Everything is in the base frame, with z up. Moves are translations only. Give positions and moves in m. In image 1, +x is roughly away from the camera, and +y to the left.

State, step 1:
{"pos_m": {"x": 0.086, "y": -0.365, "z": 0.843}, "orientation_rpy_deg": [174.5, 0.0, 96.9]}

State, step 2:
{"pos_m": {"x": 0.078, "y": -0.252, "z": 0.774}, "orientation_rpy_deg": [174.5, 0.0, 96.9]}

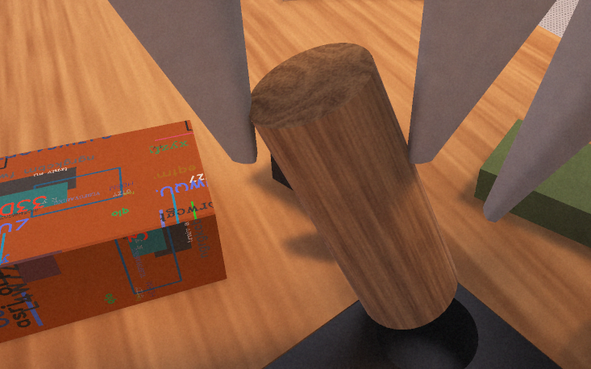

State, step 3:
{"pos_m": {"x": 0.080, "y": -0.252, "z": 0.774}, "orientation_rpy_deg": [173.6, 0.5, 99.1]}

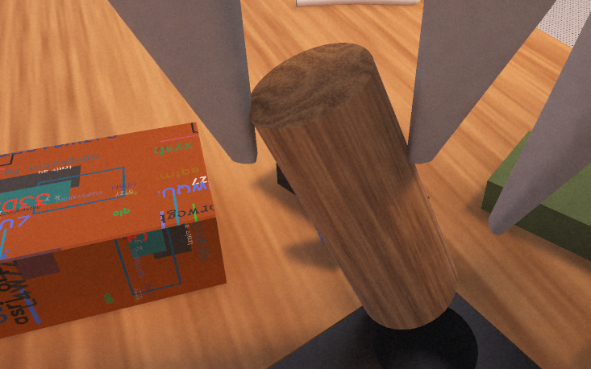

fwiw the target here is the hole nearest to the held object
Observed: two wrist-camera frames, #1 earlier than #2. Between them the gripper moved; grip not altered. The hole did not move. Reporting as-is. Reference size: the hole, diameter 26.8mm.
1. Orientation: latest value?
[173.6, 0.5, 99.1]

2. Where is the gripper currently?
{"x": 0.080, "y": -0.252, "z": 0.774}

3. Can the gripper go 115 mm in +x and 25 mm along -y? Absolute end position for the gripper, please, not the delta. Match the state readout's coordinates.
{"x": 0.195, "y": -0.277, "z": 0.774}
